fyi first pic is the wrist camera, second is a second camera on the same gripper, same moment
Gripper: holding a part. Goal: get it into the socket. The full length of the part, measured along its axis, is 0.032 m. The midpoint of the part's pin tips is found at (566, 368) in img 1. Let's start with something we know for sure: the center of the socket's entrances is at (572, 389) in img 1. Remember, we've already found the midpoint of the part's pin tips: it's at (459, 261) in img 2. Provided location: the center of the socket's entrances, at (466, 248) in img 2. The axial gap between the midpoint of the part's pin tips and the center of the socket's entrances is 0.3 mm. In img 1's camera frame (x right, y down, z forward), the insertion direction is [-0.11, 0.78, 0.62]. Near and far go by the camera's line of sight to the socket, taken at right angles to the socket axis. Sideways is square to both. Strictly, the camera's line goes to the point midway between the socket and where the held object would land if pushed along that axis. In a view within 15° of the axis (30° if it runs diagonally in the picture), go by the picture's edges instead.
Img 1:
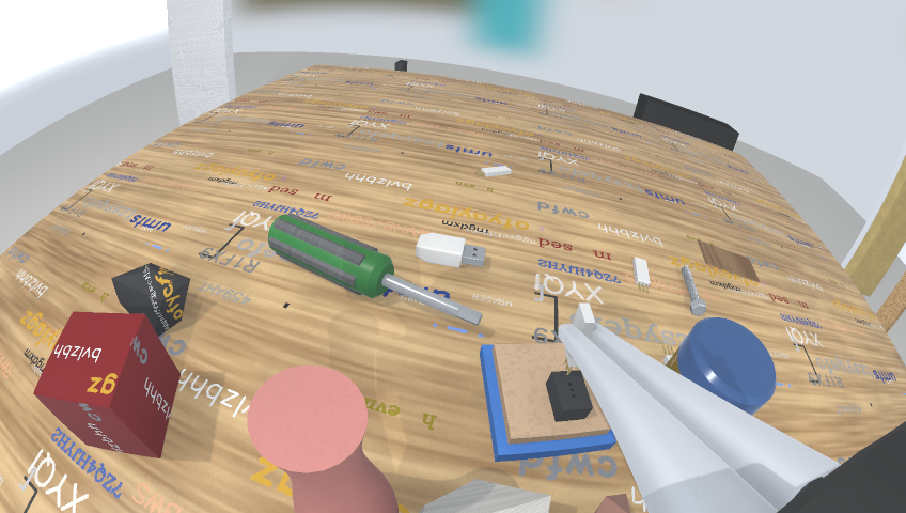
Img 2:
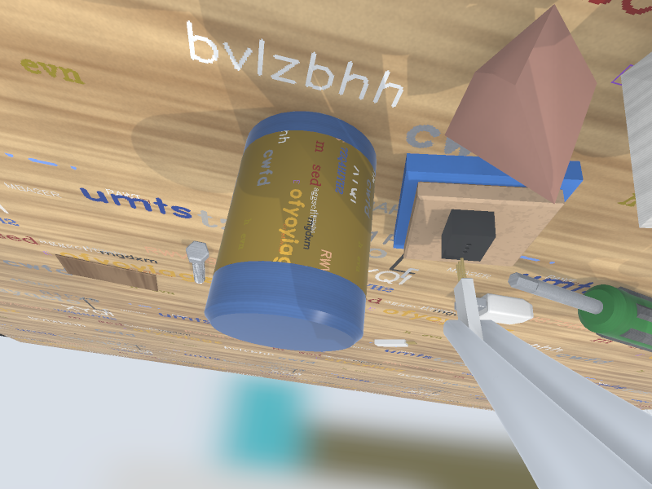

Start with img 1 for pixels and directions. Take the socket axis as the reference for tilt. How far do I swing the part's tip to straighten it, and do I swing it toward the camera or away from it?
5.0°, toward the camera
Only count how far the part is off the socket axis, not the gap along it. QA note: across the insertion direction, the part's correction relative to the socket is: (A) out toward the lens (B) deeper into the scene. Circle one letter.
A
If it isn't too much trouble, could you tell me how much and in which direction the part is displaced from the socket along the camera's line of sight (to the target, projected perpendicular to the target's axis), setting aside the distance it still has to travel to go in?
7.3 mm away from the camera
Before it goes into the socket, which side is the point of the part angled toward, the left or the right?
It's angled toward the right.
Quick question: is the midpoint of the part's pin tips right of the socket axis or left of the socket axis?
Left
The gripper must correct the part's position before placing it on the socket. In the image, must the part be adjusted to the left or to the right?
To the right
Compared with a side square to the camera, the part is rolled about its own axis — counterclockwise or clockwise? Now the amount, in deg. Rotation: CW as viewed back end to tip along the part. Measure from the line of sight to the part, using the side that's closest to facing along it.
Counterclockwise, 28.2°
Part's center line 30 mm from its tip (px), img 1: (586, 316)
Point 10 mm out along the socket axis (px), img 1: (581, 374)
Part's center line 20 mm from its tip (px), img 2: (469, 322)
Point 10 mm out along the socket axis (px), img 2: (467, 279)
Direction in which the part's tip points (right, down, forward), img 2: [0.00, -0.89, 0.45]
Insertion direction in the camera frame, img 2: [0.11, -0.90, 0.43]
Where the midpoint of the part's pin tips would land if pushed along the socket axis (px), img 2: (459, 261)
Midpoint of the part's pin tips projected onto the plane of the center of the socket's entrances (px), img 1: (566, 369)
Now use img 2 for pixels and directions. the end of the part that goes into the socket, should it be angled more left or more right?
right
